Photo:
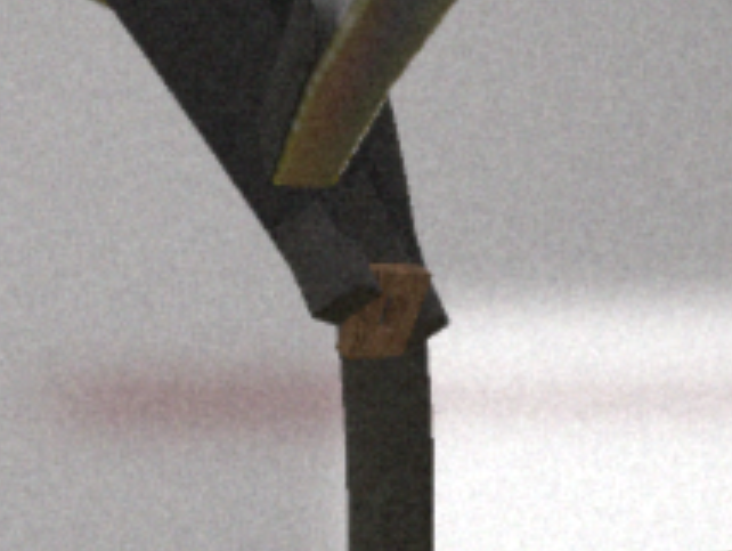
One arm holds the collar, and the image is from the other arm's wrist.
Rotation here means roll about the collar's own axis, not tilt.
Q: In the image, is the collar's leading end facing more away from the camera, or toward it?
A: Toward

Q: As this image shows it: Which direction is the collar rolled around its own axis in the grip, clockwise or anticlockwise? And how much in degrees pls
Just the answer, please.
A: Anticlockwise, 13°
